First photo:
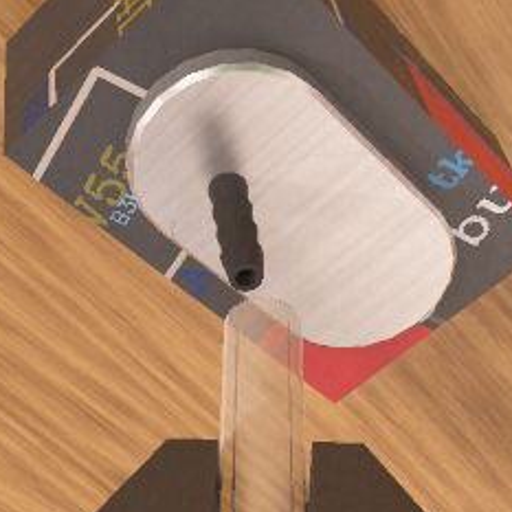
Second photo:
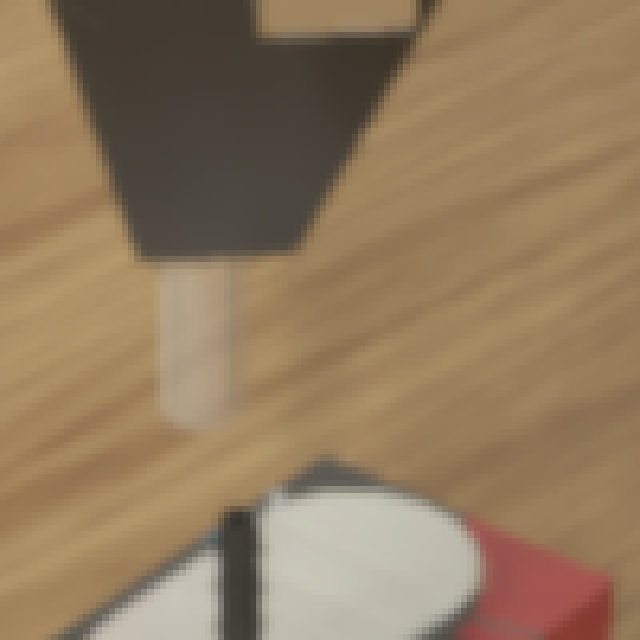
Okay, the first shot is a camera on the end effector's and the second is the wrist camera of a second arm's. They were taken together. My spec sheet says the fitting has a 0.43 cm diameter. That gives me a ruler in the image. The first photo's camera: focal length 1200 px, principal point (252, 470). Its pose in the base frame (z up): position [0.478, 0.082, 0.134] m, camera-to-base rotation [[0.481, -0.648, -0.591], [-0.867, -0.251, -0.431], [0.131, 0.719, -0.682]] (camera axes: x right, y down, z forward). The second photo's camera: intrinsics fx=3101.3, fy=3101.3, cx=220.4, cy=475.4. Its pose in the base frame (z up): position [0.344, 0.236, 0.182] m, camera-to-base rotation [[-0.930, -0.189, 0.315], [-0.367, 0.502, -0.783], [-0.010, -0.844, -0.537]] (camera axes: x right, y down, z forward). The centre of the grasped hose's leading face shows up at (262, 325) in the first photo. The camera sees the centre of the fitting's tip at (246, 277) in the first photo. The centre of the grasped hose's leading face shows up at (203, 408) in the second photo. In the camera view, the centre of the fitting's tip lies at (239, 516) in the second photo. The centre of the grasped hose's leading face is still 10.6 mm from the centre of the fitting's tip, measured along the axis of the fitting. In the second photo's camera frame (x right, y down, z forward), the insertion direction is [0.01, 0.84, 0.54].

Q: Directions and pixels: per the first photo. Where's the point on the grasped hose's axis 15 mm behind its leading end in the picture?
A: (262, 446)
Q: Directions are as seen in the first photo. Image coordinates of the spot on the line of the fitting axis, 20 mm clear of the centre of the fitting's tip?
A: (276, 422)
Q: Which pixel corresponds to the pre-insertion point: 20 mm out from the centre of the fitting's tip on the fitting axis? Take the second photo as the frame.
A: (237, 303)
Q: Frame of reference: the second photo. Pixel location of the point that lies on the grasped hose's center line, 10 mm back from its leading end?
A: (203, 308)
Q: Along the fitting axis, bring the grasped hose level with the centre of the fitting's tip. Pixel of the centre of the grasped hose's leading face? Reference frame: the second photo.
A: (205, 518)
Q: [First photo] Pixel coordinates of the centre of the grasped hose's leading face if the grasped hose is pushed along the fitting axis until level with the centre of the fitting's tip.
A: (247, 253)
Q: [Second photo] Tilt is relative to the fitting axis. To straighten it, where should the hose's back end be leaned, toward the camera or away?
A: It should be leaned away from the camera.
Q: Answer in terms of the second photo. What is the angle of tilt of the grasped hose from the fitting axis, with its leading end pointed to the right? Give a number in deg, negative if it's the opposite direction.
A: -0.6
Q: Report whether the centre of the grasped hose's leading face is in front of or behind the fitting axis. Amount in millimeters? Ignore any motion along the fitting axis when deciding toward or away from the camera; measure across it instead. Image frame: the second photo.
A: 0 mm
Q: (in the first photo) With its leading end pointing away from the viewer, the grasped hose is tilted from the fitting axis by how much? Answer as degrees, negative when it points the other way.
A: +1.7
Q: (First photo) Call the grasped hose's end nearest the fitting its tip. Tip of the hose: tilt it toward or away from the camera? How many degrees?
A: Toward, 1.7°
